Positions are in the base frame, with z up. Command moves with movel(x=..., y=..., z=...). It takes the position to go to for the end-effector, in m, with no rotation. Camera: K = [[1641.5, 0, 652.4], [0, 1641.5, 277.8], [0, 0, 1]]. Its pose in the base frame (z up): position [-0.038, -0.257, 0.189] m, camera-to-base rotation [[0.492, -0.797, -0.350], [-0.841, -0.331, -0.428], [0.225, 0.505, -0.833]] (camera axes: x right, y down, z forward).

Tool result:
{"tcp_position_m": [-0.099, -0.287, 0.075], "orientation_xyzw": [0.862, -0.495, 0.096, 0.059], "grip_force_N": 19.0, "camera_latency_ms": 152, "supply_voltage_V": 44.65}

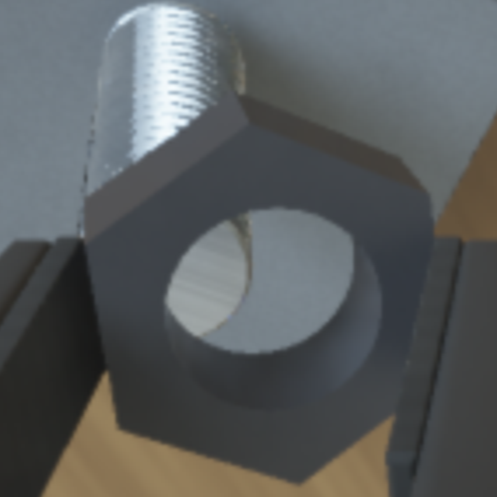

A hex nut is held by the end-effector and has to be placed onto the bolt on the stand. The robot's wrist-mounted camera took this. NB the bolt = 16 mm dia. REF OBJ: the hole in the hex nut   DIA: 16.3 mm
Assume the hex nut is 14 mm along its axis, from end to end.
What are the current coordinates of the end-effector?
[-0.099, -0.287, 0.075]
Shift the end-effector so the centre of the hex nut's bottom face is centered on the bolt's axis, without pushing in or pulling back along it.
movel(x=-0.108, y=-0.282, z=0.075)
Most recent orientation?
[0.862, -0.495, 0.096, 0.059]
